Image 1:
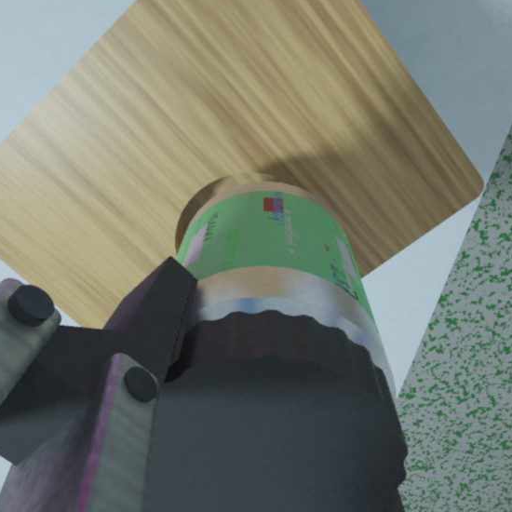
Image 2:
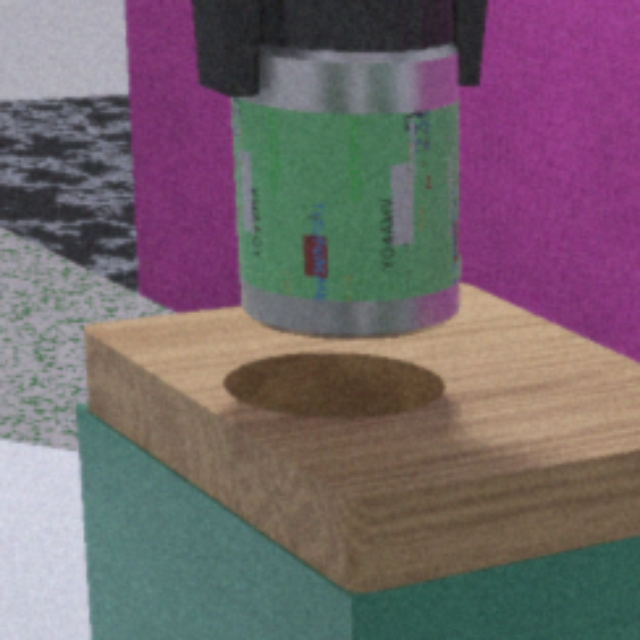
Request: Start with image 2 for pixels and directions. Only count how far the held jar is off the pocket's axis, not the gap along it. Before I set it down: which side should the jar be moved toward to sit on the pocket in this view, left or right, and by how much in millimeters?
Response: Left, 4 millimeters
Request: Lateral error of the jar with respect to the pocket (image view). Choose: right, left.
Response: Right
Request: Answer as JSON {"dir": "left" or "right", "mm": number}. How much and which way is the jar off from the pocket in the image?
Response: {"dir": "right", "mm": 4}
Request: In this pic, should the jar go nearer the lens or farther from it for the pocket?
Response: Farther
